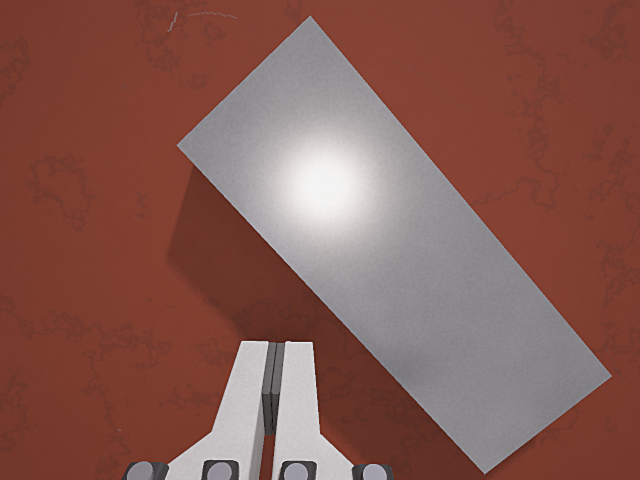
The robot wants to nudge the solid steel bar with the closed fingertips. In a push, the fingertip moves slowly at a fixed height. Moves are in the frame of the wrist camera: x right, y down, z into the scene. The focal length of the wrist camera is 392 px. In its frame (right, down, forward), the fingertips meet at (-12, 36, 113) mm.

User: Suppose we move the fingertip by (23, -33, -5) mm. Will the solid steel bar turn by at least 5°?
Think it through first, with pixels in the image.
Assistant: The push goes from (277, 363) to (358, 250).
In the image, it goes mostly up.
The center of mass is at (398, 259).
The push's line passes left of the center of mass.
Pushing up, left of the center of mass, turns it clockwise.
Answer: Yes
